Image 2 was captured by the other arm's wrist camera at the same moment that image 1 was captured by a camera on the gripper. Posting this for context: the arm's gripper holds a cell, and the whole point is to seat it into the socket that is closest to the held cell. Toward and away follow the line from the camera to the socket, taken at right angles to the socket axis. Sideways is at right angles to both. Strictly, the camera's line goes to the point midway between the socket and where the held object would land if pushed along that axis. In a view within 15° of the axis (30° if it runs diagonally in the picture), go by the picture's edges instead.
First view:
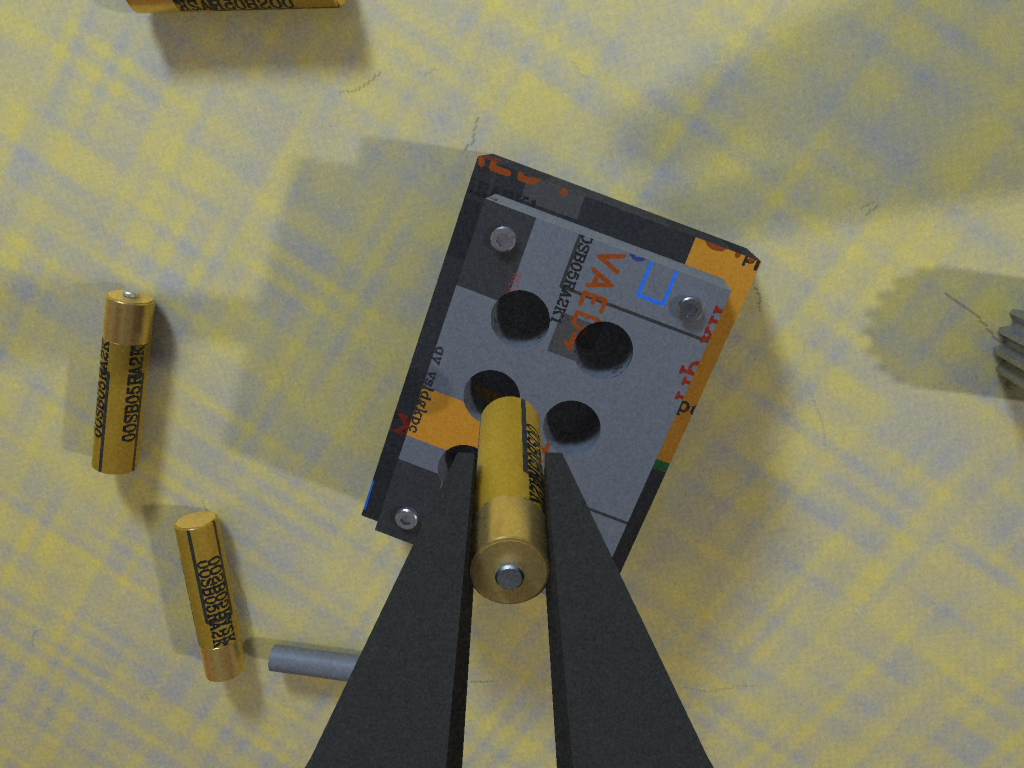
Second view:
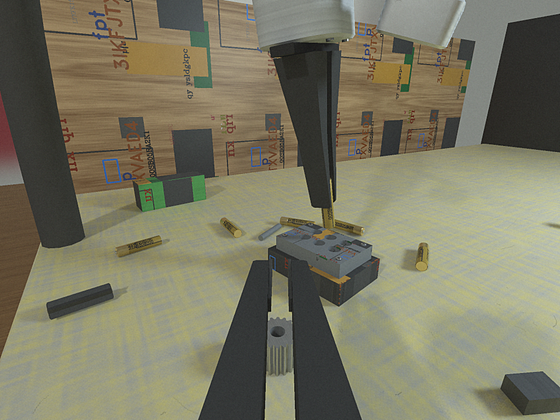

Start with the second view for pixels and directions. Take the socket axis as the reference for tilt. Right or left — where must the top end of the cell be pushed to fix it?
It must be pushed to the right.
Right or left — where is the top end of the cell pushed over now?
It is pushed over to the left.
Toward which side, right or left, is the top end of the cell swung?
left
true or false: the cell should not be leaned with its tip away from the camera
true
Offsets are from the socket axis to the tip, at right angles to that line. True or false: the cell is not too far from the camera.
True
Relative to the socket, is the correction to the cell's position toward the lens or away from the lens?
Away from the lens
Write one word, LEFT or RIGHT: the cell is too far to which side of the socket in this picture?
LEFT
